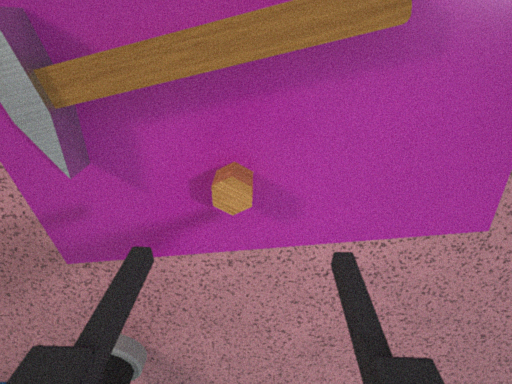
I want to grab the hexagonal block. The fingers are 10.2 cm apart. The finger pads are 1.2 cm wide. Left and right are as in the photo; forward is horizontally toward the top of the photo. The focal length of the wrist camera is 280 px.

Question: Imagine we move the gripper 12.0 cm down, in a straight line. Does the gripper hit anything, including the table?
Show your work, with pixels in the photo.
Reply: Path of the gripper's tip: (242, 255) to (250, 165)
Height above the table: 9.7 cm to -2.3 cm
After 9.7 cm, a finger hits the table at (310, 173).
Answer: Yes

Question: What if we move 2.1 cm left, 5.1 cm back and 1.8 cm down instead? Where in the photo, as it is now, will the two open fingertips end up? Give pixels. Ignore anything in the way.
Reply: (147, 286) and (287, 290)

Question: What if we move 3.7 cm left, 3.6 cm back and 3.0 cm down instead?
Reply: (126, 260) and (265, 264)
